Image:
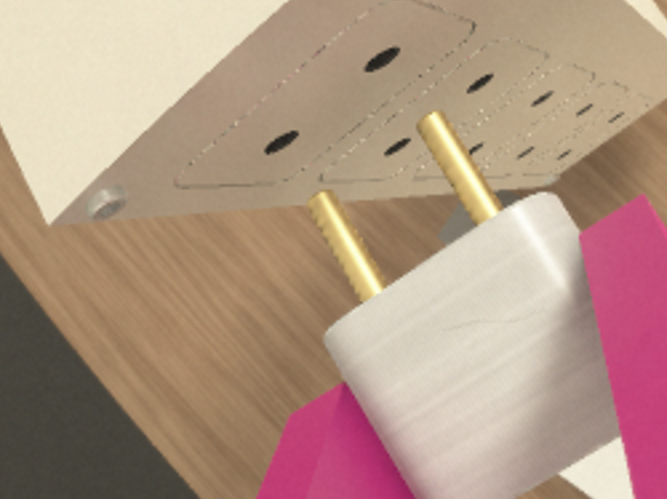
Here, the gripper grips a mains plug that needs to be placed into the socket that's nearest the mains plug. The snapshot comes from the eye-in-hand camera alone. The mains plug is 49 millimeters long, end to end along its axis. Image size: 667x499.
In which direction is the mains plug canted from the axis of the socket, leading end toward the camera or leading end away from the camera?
away

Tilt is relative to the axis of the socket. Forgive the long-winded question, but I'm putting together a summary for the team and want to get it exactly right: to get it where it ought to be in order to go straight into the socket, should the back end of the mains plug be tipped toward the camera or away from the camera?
Away

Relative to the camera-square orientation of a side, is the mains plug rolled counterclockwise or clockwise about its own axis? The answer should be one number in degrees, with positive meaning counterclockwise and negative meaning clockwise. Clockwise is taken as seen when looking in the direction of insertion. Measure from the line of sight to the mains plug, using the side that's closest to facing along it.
15

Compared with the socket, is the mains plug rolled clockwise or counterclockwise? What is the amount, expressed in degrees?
clockwise, 7°

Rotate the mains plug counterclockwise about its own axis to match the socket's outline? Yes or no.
yes

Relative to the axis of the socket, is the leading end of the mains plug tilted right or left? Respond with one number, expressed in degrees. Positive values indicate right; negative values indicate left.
1

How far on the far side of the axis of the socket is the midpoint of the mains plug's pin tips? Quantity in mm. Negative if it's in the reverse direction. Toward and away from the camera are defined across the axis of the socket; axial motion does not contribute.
2

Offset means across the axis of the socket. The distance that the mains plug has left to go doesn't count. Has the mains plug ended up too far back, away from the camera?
Yes

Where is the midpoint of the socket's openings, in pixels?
[330, 102]

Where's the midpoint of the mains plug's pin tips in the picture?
[372, 157]

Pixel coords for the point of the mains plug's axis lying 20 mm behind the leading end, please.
[446, 281]

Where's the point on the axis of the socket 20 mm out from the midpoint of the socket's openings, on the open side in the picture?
[406, 223]

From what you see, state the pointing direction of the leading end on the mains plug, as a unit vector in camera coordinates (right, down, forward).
[-0.52, -0.84, 0.17]

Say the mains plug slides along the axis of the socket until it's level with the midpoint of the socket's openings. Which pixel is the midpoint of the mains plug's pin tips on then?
[337, 102]
